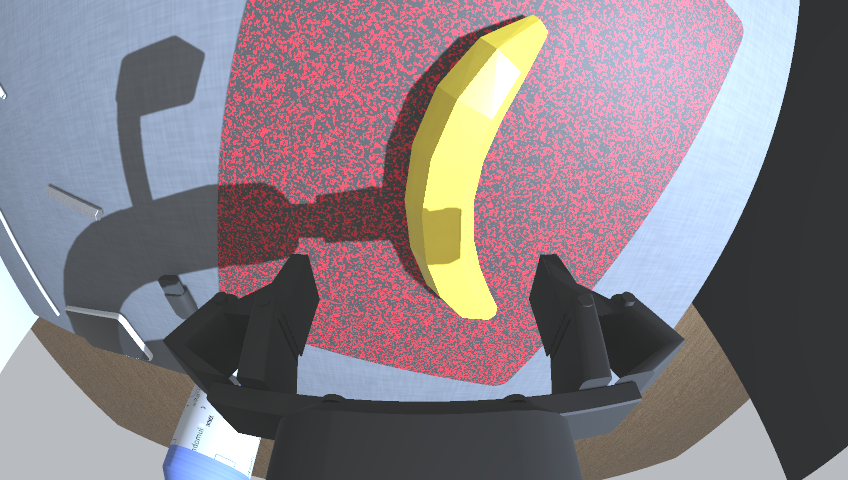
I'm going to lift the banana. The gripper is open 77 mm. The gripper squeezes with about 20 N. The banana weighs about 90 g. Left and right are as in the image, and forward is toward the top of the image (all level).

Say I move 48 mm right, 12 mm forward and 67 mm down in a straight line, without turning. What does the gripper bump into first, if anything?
The banana
